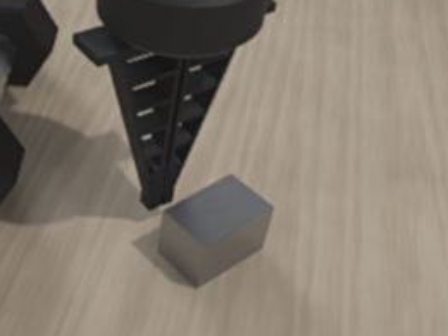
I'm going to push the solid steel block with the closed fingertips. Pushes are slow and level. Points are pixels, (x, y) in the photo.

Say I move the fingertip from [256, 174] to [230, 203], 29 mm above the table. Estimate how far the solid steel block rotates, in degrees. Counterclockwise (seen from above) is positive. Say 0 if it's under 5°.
0
